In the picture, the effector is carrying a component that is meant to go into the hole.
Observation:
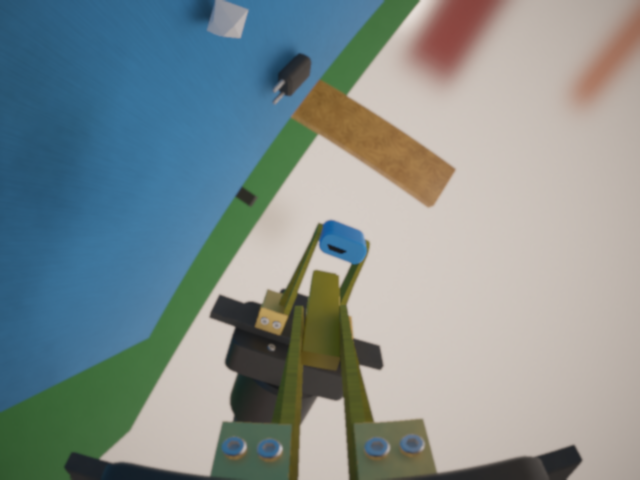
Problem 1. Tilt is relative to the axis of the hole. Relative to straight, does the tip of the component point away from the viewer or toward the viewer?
away
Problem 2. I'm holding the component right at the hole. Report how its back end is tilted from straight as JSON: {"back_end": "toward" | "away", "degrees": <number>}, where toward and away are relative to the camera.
{"back_end": "toward", "degrees": 5}
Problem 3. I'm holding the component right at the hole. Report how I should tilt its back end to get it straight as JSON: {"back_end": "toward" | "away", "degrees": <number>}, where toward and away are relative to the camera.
{"back_end": "away", "degrees": 5}
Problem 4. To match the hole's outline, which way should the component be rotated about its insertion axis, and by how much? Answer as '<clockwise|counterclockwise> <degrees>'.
clockwise 11
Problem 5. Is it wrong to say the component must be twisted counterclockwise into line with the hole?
Yes
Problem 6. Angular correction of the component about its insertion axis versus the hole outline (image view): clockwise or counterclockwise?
clockwise
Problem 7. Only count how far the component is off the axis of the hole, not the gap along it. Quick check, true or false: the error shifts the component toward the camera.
True
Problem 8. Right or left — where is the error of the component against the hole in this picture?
Left
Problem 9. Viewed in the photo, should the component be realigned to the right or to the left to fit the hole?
Right
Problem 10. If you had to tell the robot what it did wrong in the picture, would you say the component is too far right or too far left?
I'd say it's too far left.
